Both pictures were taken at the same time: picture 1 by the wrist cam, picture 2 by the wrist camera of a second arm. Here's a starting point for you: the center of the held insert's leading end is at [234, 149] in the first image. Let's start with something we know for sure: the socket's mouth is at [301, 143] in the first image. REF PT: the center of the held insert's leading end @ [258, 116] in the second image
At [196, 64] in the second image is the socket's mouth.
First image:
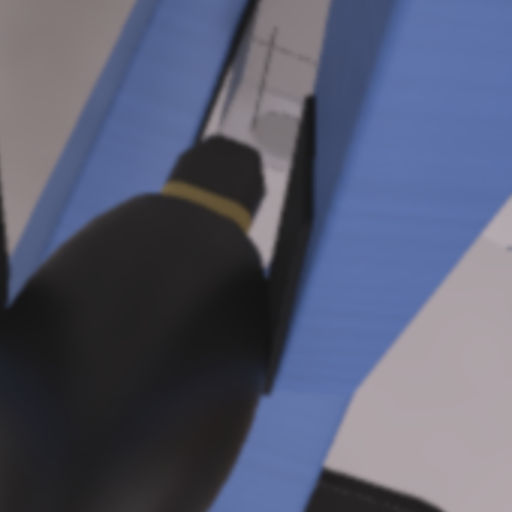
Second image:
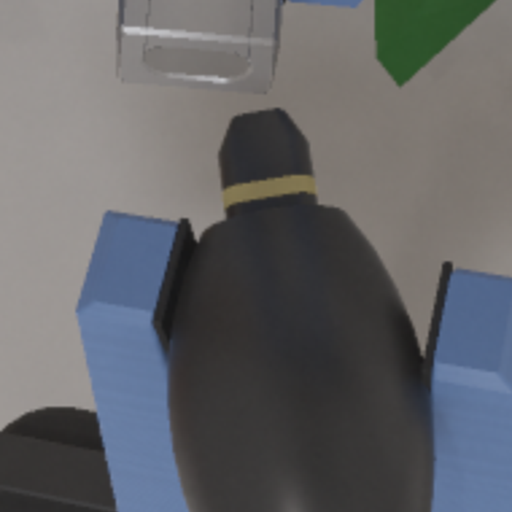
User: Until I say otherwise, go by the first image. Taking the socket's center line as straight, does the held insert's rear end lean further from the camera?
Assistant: no
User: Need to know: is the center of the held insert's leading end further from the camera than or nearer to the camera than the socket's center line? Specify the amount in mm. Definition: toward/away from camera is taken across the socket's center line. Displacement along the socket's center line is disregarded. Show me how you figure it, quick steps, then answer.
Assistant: The first image: tip at [234, 149], socket at [301, 143]
The second image: tip at [258, 116], socket at [196, 64]
Let g be the gap along the axis, d the offset away from the first image's camera, and s the offset to the right in the first image
s ≈ -5.6 mm
In the first image it looks 1.7 mm out along the axis: 0.78 g + 0.62 d + 0.02 s = 1.7
In the second image it looks 4.1 mm out along the axis: 0.88 g - 0.47 d + 0.08 s = 4.1
Solving: g = 4.0 mm, d = -2.1 mm
Answer: nearer, 2.1 mm
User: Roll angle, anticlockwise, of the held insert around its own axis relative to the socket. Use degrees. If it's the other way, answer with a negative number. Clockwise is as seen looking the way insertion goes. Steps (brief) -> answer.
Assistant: Across its tip, its midline runs from [207, 139] to [261, 160]
Matched to the socket, that would run from [208, 135] to [260, 164]
So it's rolled about 12° anticlockwise
Answer: 12
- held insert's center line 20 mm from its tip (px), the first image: [149, 326]
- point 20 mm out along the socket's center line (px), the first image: [259, 336]
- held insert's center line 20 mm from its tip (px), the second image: [288, 329]
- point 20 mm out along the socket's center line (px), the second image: [180, 274]
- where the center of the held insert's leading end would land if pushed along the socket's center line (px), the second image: [260, 76]
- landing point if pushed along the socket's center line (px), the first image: [243, 112]
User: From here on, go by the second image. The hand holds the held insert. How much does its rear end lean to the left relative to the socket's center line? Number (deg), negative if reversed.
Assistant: -11
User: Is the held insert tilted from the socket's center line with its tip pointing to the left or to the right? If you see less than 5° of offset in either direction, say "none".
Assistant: left
